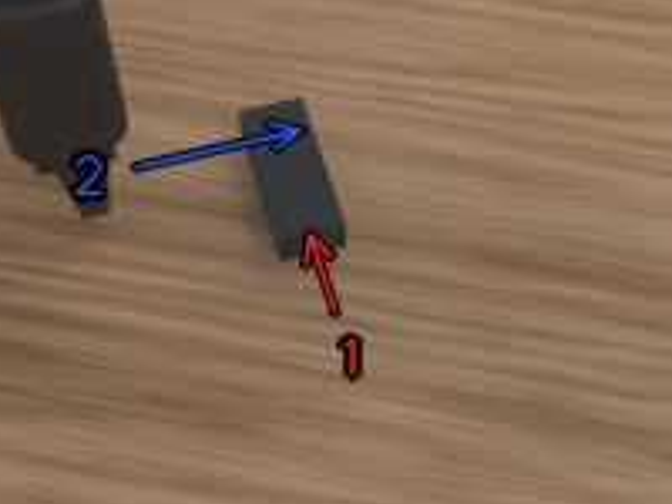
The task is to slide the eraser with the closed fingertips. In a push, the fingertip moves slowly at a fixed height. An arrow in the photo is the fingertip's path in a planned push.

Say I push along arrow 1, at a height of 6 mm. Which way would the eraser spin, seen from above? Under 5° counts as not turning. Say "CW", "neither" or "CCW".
neither
